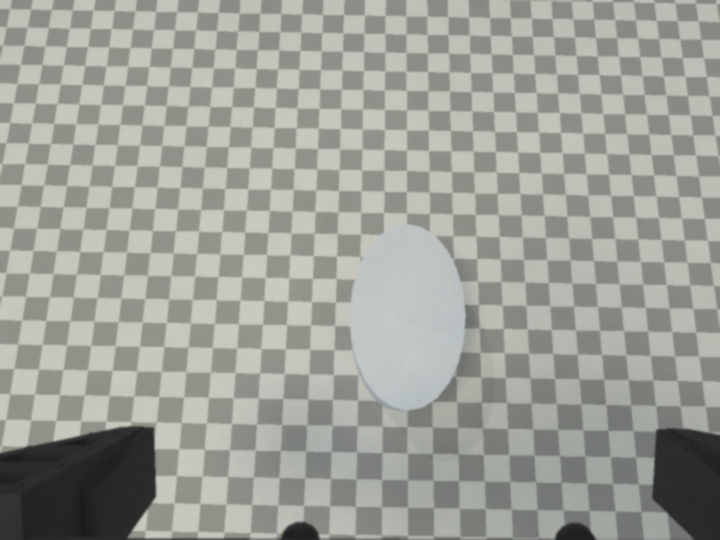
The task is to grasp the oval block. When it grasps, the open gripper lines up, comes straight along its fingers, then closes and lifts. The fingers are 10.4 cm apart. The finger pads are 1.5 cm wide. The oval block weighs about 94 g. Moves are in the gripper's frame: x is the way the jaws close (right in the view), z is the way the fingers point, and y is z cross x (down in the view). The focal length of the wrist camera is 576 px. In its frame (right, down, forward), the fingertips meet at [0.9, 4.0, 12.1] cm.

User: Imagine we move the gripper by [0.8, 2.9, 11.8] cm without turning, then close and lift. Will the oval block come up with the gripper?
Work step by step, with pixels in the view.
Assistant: Open fingertips: [275, 406] and [525, 407]
Their height above the table: 1.5 cm
Way in: clear.
The fingers overlap it by 2.5 cm from their tips.
They meet a corner or a slope.
That's too steep for friction to hold.
Answer: No.
